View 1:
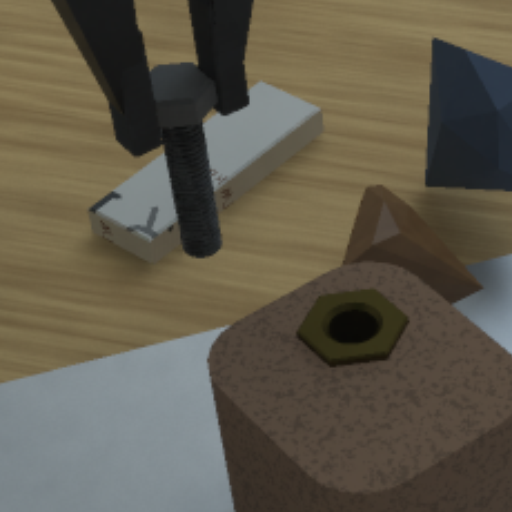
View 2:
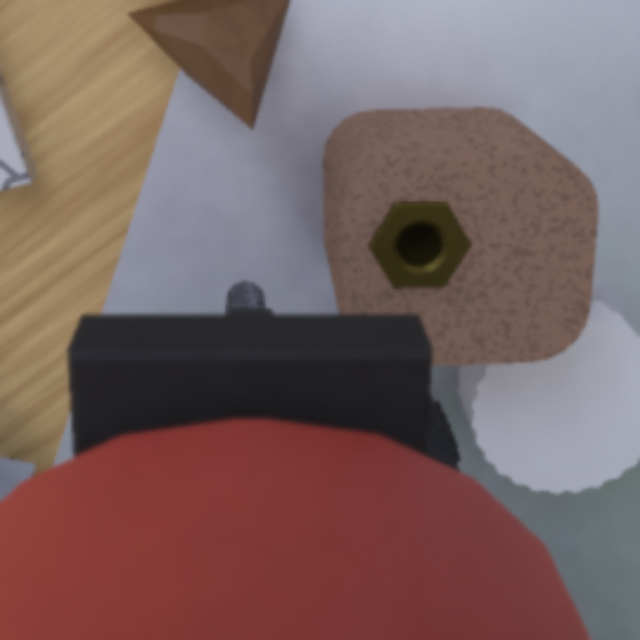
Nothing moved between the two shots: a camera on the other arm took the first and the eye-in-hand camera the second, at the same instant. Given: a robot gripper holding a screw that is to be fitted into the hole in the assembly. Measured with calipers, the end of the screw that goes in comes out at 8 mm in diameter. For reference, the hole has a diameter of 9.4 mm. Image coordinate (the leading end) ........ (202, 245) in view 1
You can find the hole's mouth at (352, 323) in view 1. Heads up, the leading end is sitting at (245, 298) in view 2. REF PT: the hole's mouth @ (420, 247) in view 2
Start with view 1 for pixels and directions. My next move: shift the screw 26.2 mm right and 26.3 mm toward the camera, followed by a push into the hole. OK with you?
Yes. It's already straight, so go ahead.
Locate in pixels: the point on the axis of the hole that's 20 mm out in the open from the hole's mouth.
(344, 241)
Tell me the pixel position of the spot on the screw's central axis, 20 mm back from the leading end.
(188, 164)
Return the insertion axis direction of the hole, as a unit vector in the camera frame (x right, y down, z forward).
[0.05, 0.69, 0.73]
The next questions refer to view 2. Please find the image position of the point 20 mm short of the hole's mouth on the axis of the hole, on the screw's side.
(440, 287)
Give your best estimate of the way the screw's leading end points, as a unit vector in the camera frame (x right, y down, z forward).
[-0.02, -0.27, 0.96]
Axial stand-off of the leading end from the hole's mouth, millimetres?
1.1 mm
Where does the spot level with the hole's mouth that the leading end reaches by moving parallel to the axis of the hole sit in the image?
(245, 295)
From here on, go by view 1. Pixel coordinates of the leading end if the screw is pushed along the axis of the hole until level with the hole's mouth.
(203, 249)
